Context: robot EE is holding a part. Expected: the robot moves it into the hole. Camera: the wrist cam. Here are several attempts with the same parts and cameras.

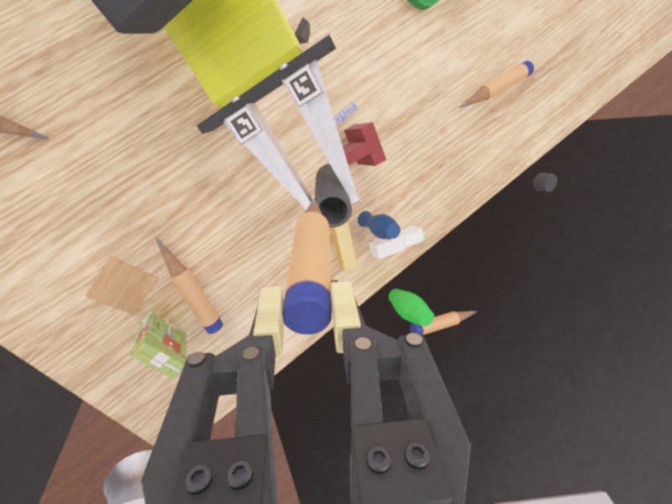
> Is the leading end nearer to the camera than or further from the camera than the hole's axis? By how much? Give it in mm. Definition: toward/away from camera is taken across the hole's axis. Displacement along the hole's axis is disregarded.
8.4 mm nearer
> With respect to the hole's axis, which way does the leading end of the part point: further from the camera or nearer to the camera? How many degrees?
0°
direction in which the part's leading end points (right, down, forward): [-0.03, -0.51, 0.86]

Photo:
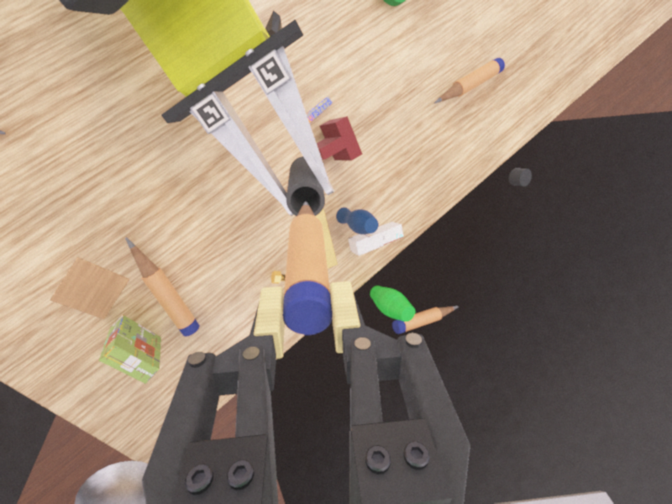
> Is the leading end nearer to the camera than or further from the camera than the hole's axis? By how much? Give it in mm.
0.5 mm further
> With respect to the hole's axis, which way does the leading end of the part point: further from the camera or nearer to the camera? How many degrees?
0°
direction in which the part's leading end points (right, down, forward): [-0.08, -0.49, 0.86]

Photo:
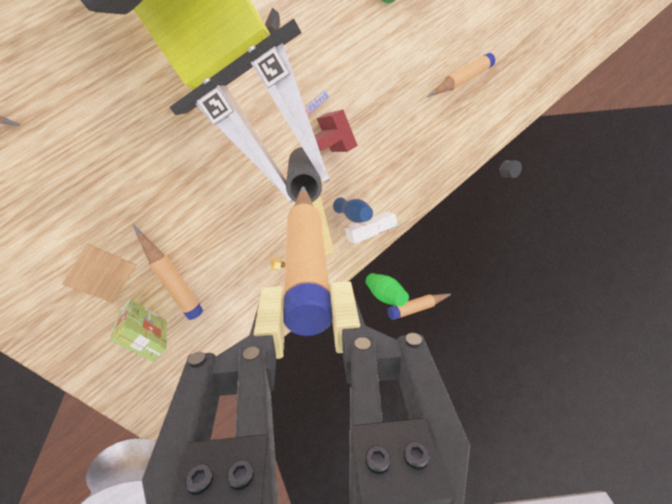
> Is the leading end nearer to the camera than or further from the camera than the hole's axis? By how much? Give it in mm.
8.2 mm nearer
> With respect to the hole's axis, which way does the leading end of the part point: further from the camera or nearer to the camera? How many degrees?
5° nearer
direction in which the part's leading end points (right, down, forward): [-0.10, -0.58, 0.81]
